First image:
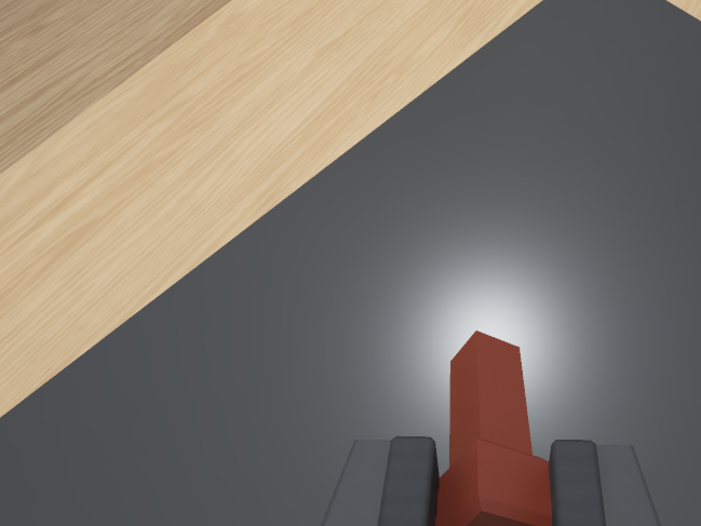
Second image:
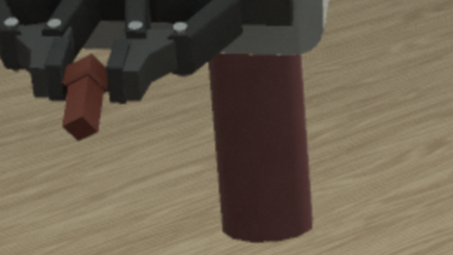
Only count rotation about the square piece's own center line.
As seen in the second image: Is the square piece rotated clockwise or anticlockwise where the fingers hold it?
Anticlockwise

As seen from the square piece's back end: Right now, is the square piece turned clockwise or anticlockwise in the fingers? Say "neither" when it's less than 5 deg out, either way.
Clockwise

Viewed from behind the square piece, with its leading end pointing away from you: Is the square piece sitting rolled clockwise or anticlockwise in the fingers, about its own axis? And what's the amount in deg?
Clockwise, 31 deg
